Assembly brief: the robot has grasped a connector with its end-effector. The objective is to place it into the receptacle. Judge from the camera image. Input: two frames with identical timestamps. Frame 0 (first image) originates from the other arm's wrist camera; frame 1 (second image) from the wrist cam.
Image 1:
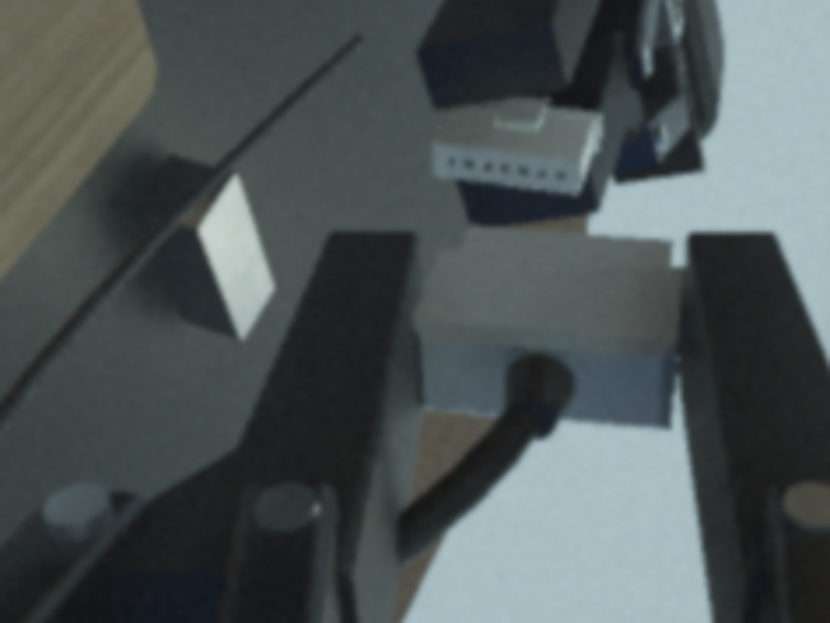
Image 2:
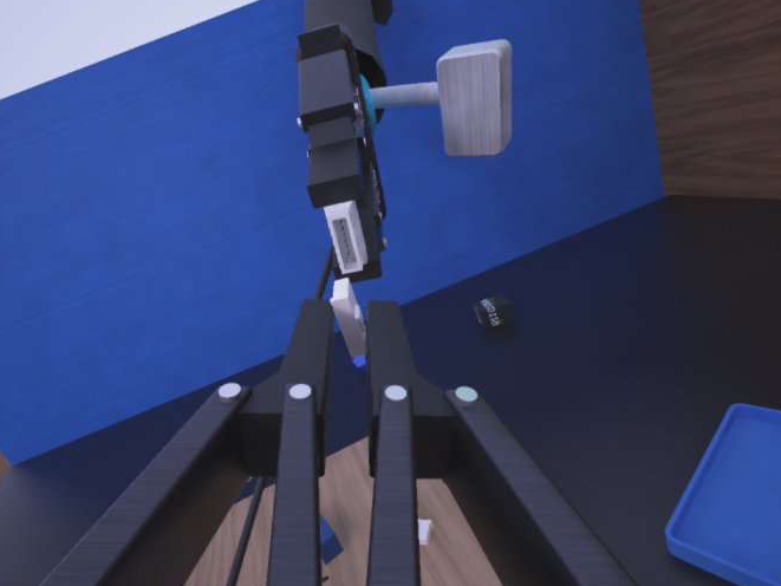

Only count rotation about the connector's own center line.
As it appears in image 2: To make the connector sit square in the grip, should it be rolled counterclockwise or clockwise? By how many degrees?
18° clockwise
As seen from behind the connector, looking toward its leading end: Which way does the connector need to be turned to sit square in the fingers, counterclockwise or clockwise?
clockwise
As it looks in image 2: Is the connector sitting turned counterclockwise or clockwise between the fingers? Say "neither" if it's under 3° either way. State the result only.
counterclockwise
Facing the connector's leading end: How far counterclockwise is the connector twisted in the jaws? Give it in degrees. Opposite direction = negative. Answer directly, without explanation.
-18
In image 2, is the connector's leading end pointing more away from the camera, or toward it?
away
